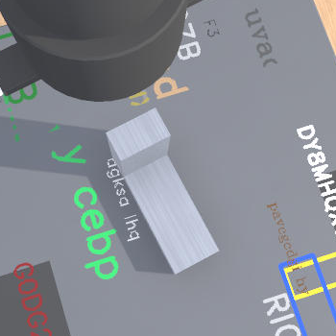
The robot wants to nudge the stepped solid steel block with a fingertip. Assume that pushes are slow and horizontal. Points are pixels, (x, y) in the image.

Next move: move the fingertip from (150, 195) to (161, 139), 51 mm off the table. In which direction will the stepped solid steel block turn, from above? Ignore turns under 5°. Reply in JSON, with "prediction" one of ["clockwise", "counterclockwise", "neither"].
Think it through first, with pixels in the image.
In the image, it goes mostly up.
The center of mass is at (154, 180). Projected to the push's height, it's at (155, 173).
The push's line passes through the center of mass.
Pushing up, through the center of mass, slides it with almost no turn.
Answer: {"prediction": "neither"}
